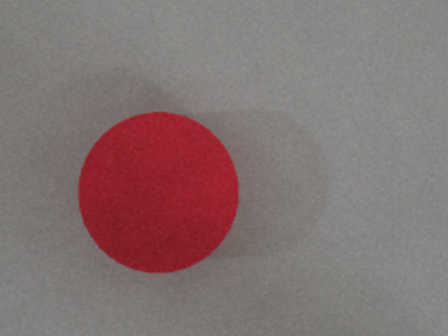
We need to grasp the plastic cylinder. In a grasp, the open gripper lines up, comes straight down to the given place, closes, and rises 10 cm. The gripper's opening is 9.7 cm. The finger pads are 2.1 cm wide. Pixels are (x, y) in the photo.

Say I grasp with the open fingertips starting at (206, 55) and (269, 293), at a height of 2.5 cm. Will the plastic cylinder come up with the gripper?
No
